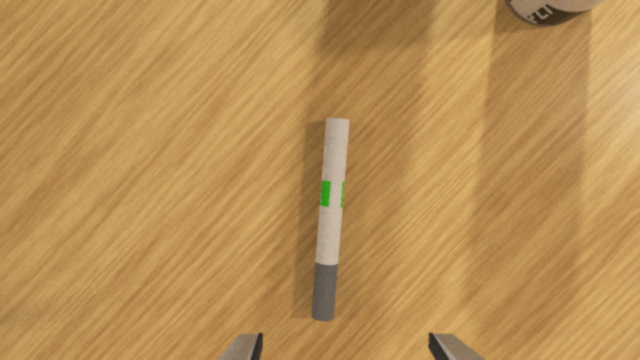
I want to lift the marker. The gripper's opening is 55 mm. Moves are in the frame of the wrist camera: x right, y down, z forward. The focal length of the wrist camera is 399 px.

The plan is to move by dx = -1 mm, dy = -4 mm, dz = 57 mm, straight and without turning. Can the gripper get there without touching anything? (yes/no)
yes

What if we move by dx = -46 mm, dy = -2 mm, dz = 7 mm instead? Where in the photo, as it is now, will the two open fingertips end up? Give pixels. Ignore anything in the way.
(133, 325) and (290, 324)
